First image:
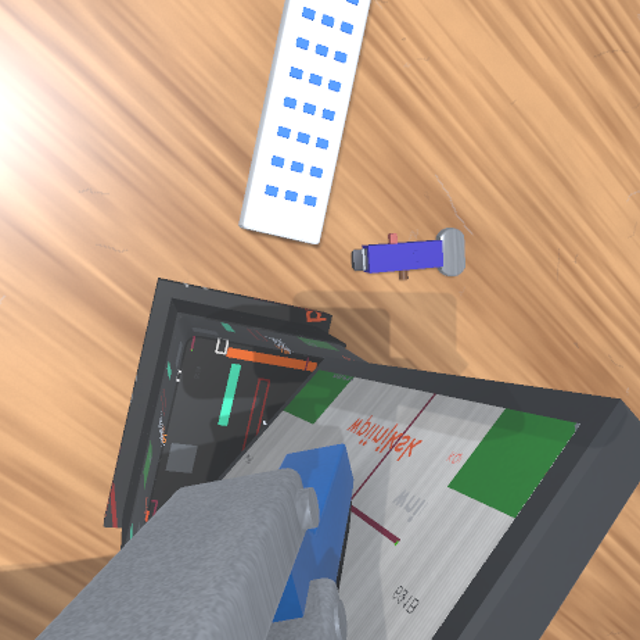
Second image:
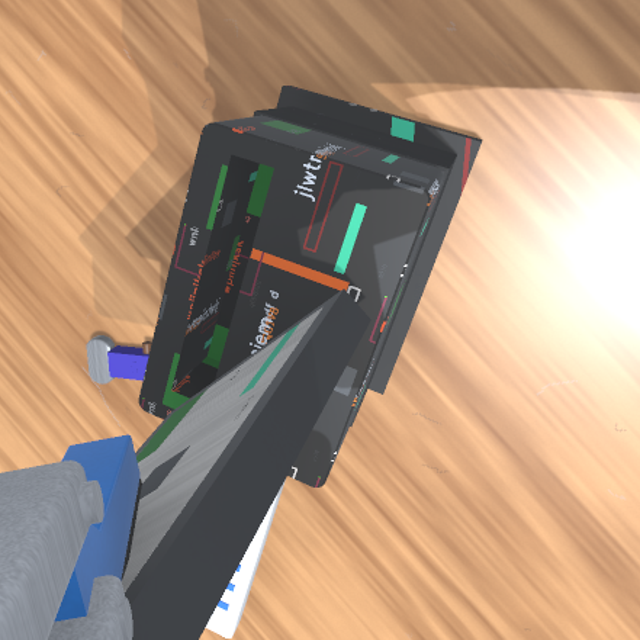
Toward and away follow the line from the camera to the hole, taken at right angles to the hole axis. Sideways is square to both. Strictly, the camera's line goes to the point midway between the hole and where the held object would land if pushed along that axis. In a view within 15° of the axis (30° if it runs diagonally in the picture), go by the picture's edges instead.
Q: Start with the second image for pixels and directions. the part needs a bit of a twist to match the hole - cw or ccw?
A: ccw
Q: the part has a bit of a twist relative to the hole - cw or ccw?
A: cw
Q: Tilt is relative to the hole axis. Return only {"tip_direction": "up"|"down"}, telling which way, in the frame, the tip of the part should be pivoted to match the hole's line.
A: {"tip_direction": "down"}
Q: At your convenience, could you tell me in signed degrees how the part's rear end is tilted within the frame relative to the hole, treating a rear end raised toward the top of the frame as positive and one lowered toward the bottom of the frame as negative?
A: -8°
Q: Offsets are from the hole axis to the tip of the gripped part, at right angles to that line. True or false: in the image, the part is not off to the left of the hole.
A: True
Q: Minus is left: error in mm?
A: 14.1 mm
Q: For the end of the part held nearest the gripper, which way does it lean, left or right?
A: left
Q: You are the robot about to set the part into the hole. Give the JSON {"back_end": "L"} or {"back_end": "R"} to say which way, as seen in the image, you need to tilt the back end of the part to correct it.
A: {"back_end": "R"}
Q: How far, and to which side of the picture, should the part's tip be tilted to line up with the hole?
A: 3° to the left
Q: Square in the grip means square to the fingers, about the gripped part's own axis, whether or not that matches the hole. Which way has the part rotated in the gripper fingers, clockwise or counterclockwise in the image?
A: Counterclockwise
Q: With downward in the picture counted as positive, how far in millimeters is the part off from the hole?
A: +19.6 mm
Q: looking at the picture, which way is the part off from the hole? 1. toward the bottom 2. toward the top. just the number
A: 1
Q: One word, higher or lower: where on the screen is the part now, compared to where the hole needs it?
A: lower
